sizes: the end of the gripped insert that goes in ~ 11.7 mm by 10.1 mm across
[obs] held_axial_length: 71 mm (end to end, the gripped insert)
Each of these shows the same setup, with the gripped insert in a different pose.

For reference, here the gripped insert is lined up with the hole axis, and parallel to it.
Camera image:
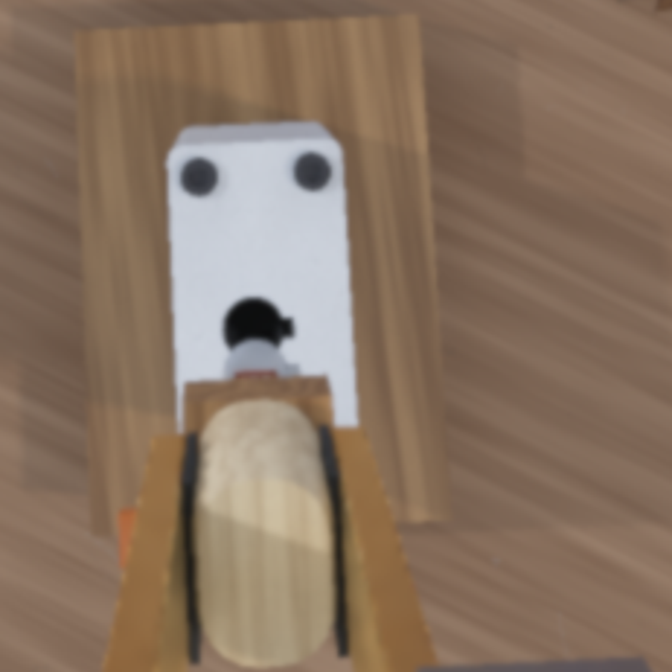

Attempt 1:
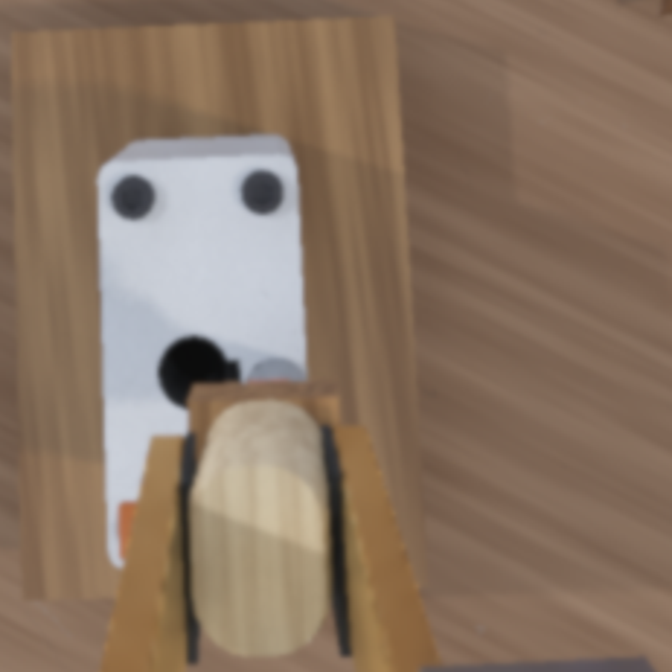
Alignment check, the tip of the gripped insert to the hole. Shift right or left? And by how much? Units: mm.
12.7 mm left
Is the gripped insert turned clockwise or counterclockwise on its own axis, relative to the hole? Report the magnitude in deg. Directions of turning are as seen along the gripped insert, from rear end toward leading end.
0 deg
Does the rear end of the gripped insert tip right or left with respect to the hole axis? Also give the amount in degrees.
2 deg left
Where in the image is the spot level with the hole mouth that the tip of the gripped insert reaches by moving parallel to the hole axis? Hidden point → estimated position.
[277, 390]
